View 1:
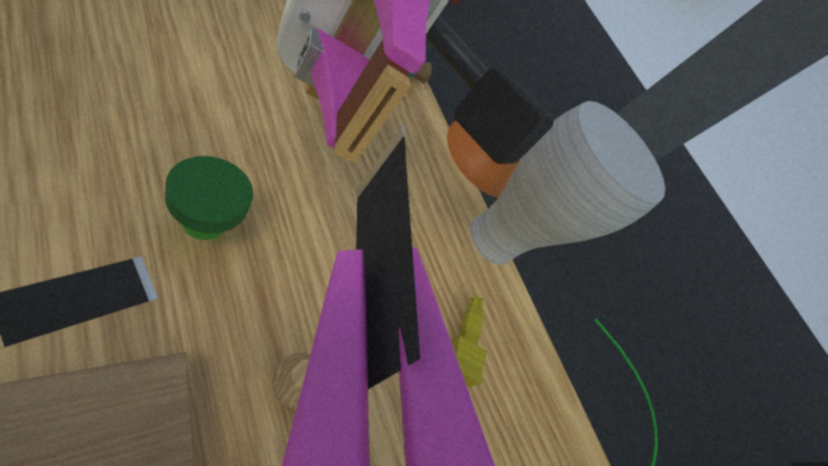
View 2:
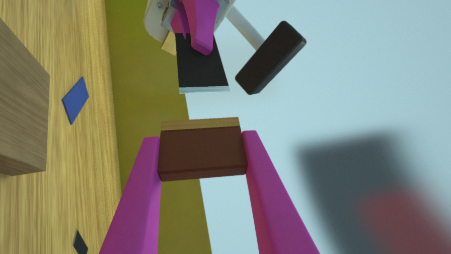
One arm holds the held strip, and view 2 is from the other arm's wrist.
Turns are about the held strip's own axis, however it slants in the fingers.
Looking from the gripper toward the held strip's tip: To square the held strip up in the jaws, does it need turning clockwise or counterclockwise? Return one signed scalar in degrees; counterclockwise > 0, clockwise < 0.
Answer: 30
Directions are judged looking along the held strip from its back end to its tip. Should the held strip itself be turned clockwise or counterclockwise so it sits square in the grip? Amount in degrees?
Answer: counterclockwise, 30°
